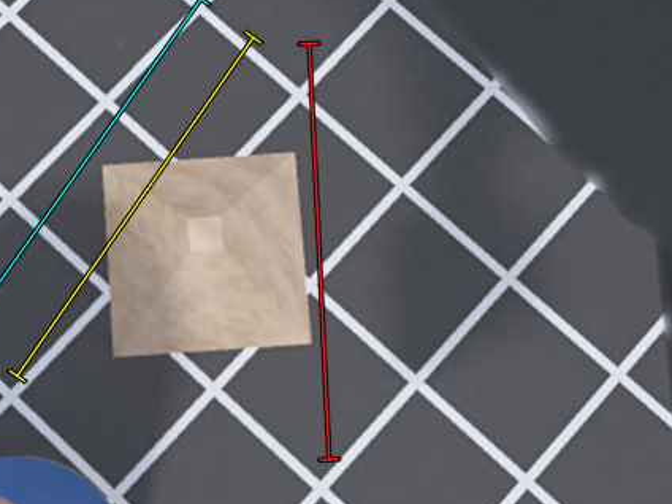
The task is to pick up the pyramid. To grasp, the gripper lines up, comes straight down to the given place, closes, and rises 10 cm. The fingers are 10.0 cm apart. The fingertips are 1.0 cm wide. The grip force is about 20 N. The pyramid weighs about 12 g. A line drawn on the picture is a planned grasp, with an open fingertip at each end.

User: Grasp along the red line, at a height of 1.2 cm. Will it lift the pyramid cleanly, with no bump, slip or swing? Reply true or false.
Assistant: false
